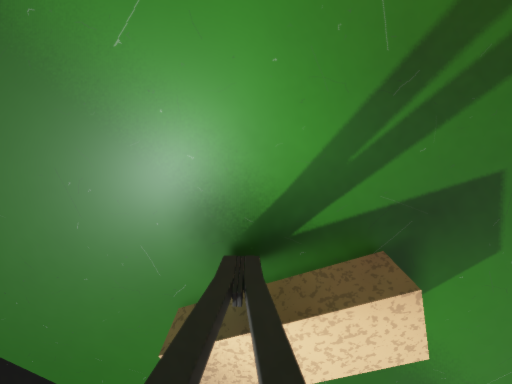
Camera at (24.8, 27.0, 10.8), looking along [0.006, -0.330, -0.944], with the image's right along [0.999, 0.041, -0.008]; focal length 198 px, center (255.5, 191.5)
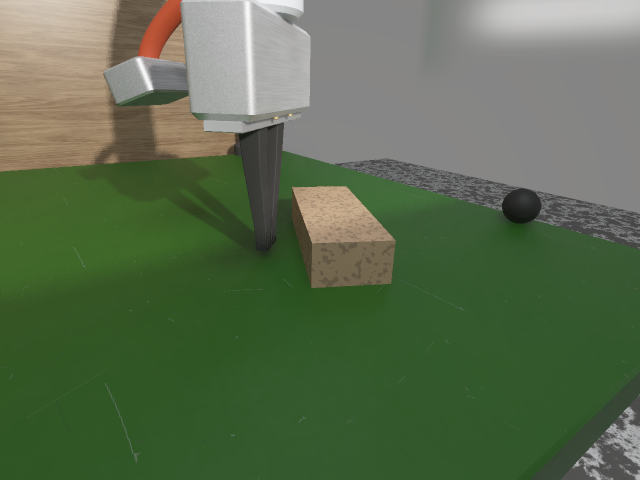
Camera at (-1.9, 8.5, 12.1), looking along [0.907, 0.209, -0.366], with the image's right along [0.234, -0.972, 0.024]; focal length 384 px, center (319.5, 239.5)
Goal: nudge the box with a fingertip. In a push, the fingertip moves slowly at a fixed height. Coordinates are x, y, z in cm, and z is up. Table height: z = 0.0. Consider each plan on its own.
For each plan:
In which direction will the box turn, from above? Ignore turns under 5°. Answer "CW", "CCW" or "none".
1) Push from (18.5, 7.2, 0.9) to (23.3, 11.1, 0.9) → none
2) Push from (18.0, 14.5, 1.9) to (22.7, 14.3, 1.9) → CCW
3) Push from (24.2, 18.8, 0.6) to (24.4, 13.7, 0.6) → CCW
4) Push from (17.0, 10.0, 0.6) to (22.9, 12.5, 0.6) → none
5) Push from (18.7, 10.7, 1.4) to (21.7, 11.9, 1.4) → none
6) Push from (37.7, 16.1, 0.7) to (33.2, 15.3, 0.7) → none
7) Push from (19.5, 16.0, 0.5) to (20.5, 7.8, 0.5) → CCW
